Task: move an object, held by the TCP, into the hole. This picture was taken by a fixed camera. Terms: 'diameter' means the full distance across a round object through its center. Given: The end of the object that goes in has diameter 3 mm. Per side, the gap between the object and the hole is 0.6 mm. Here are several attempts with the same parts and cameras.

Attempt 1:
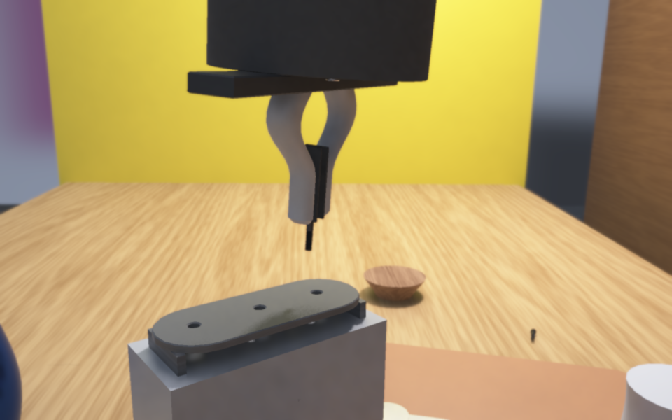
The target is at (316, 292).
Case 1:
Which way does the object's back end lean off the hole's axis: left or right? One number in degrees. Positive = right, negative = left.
4
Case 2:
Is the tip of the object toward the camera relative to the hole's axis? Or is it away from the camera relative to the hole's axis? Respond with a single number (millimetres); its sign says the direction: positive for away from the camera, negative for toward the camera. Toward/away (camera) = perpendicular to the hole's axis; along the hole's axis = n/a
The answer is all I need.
-1
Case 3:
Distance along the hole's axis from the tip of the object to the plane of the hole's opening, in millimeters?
18 mm

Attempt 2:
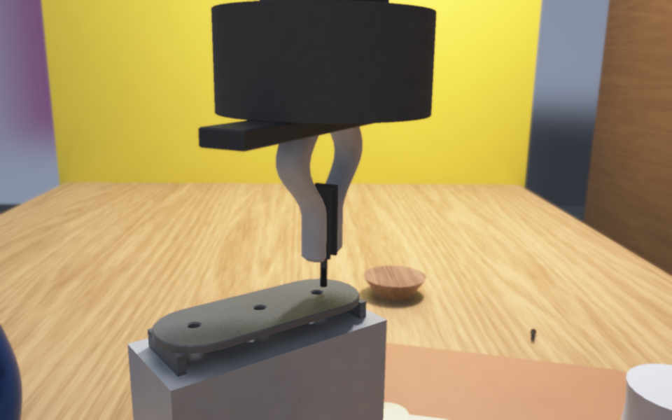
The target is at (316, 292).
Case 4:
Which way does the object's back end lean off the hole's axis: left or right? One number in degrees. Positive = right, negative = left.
0
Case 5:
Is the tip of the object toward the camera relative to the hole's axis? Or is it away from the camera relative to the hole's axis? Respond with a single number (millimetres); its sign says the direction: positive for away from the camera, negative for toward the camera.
-1
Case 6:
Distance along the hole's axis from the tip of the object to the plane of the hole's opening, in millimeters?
3 mm

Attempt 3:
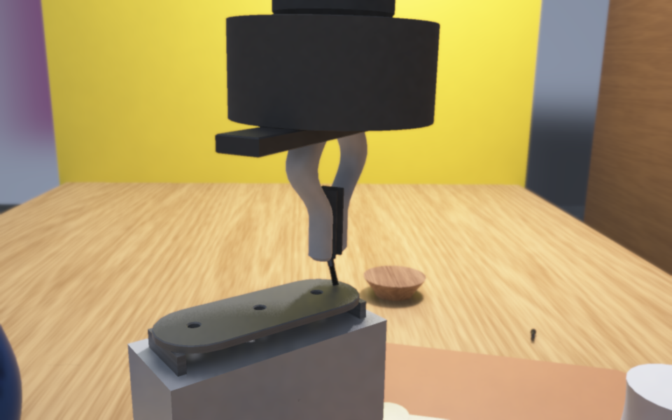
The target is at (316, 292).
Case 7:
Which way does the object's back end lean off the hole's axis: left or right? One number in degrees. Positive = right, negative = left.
-13
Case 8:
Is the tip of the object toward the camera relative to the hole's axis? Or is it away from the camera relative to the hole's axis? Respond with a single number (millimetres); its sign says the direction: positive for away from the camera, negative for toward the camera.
6
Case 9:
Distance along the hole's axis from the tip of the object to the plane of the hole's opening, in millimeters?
1 mm

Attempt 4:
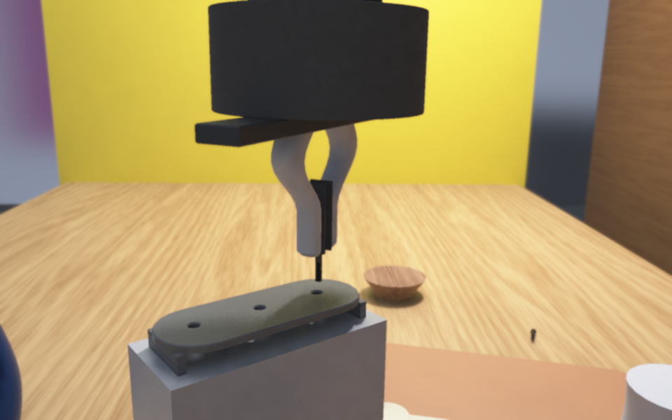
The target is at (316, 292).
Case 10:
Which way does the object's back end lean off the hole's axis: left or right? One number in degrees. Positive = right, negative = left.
0
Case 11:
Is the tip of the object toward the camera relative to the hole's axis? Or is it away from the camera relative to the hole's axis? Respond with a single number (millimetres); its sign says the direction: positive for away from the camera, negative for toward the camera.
4
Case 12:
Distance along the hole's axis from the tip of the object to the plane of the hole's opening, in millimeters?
3 mm

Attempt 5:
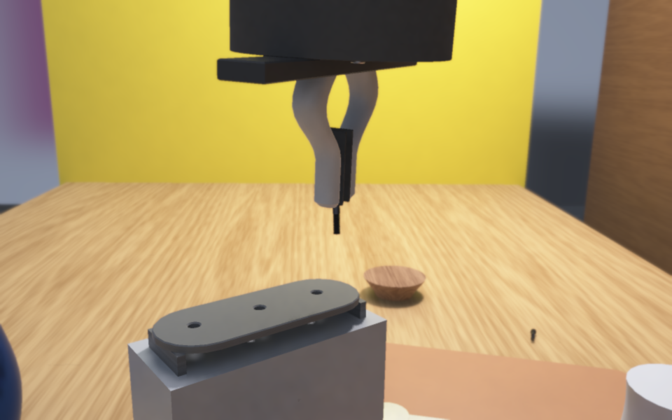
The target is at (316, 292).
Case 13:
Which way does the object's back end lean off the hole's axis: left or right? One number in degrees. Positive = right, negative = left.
-2
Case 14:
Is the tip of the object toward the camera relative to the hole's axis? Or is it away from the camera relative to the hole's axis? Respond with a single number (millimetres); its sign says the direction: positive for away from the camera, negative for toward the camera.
0
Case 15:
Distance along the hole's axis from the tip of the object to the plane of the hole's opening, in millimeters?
24 mm
